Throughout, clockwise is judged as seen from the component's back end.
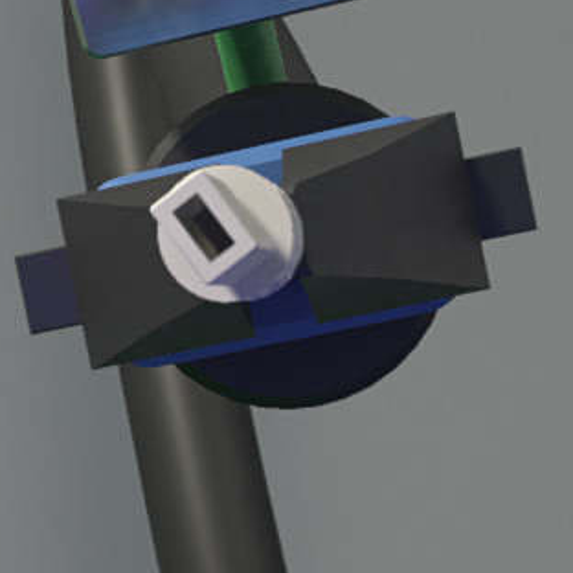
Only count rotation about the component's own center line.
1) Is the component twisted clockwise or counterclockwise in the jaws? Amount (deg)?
clockwise, 25.6°
